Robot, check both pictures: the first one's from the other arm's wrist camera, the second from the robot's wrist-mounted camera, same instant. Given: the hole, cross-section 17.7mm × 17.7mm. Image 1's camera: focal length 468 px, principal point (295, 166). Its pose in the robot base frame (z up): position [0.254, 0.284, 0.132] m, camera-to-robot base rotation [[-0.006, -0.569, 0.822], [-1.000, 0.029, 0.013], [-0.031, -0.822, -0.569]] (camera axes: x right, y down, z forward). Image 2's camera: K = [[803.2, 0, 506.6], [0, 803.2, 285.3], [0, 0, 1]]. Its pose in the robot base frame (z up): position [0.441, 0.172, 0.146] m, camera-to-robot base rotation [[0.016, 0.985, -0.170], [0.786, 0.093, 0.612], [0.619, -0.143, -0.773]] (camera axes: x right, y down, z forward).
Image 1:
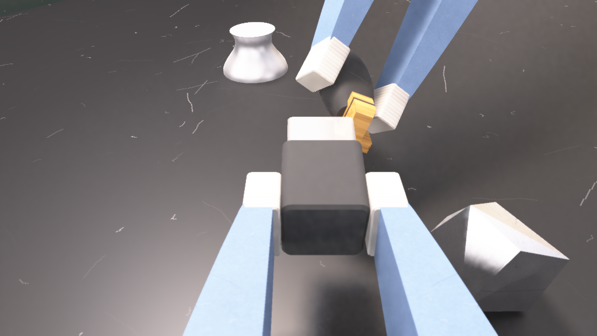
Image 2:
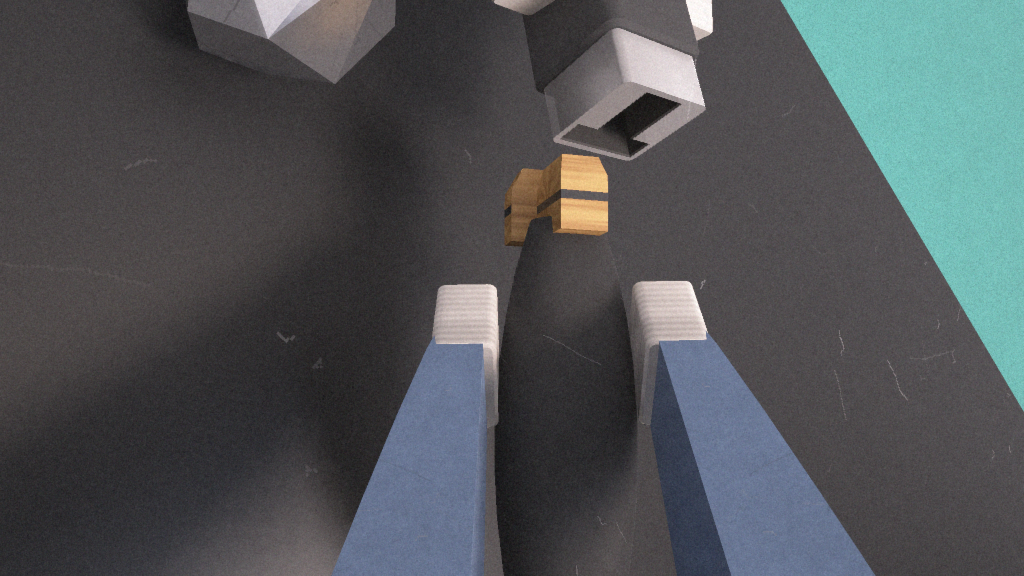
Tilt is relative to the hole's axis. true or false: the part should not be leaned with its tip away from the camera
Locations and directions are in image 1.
false
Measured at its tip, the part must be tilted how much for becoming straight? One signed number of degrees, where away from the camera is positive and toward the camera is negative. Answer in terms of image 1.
+15°
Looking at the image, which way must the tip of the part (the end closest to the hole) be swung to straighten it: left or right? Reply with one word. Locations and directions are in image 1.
left
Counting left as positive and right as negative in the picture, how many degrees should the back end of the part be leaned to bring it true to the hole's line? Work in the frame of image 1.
-2°
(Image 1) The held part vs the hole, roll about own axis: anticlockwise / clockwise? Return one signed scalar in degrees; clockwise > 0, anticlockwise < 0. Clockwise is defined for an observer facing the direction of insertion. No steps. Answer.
-21
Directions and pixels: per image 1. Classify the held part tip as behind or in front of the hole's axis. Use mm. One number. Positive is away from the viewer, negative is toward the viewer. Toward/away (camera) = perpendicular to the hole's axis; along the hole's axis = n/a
6.1
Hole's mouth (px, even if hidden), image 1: (319, 140)
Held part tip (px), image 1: (356, 131)
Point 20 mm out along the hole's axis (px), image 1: (317, 102)
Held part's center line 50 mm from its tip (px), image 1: (343, 78)
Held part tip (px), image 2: (566, 166)
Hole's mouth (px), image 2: (628, 124)
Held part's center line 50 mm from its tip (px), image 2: (566, 458)
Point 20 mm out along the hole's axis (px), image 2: (650, 222)
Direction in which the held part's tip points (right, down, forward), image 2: [0.01, -0.99, 0.14]
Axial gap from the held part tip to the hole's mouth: 9.3 mm
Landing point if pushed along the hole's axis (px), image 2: (557, 121)
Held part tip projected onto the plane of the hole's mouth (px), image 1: (358, 150)
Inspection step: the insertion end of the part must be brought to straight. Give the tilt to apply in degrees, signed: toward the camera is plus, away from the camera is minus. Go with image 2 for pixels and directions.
-10°
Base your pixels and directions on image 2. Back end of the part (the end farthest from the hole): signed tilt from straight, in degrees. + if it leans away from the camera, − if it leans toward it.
10°
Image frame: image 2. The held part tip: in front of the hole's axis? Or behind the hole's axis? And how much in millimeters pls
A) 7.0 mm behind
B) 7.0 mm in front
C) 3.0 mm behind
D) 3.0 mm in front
B
